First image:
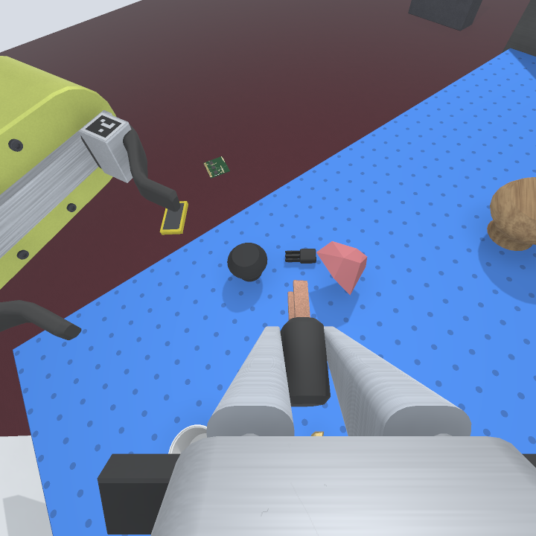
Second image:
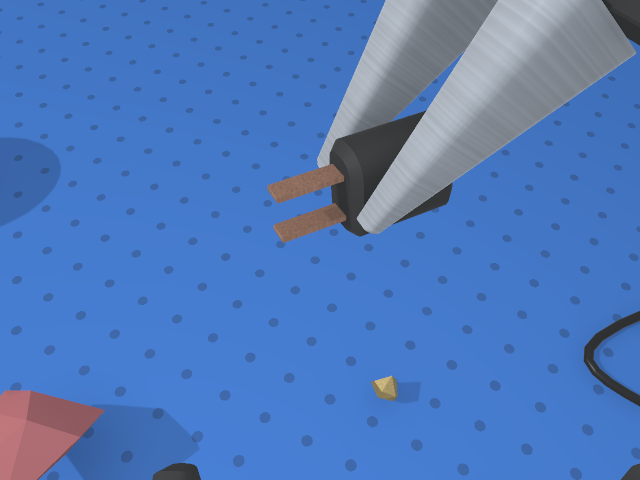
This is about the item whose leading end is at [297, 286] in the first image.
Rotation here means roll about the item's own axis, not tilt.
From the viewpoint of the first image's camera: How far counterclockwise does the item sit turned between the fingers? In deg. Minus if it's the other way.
-7

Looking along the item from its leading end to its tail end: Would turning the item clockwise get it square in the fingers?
Yes

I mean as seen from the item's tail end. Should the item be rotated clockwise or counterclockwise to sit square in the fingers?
Counterclockwise
